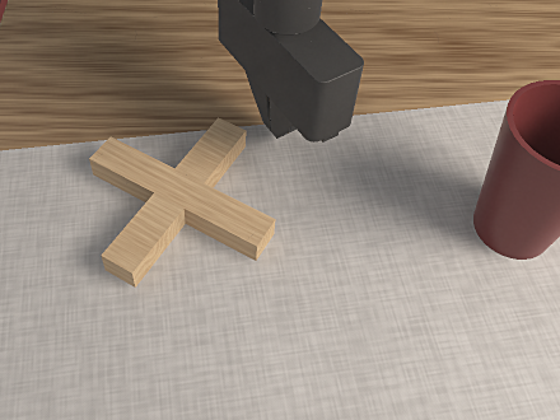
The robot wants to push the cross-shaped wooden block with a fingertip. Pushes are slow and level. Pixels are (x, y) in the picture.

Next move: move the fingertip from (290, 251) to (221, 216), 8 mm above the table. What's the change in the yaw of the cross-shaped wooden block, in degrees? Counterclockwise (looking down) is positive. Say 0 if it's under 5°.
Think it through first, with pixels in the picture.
In the picture, it goes mostly left.
The center of mass is at (180, 195).
The push's line passes through the center of mass.
Pushing left, through the center of mass, slides it with almost no turn.
Answer: 0
